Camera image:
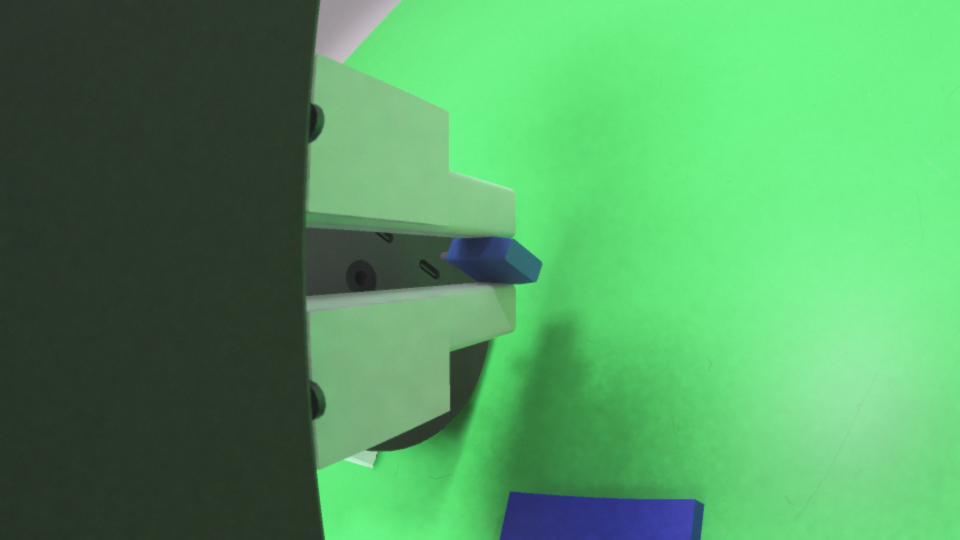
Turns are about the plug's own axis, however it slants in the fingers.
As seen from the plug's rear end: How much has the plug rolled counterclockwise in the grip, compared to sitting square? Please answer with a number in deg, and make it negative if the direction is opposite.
-28
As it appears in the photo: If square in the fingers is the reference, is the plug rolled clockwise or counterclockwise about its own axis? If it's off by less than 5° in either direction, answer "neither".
clockwise
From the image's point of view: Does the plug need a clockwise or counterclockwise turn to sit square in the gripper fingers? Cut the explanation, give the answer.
counterclockwise
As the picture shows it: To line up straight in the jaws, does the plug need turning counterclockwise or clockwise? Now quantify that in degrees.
counterclockwise, 28°
